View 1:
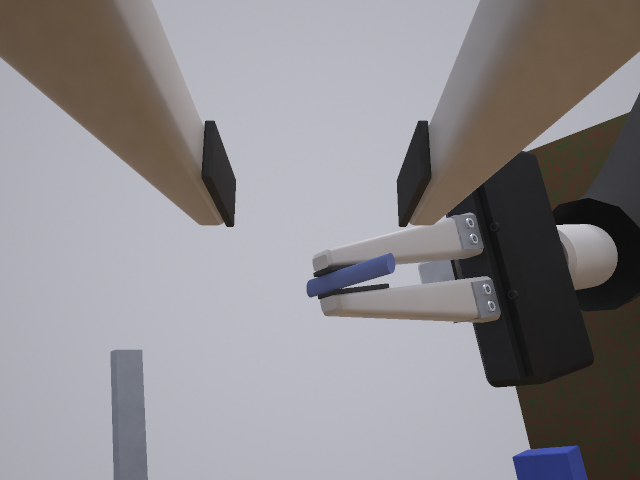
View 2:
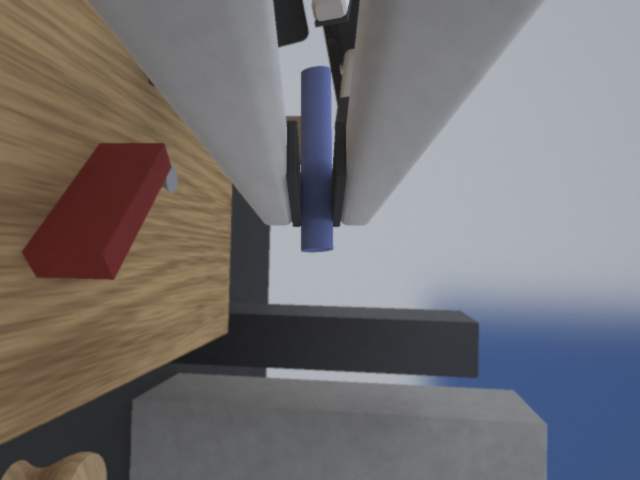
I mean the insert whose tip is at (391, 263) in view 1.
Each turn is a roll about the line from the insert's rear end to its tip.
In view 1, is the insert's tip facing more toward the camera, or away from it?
toward
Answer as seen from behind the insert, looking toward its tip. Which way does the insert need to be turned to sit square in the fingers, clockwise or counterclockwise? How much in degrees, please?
clockwise, 17 degrees
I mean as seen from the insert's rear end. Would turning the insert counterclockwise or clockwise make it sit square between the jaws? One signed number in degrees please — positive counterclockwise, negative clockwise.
-17
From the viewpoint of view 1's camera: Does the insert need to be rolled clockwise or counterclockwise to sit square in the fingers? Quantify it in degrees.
counterclockwise, 17 degrees
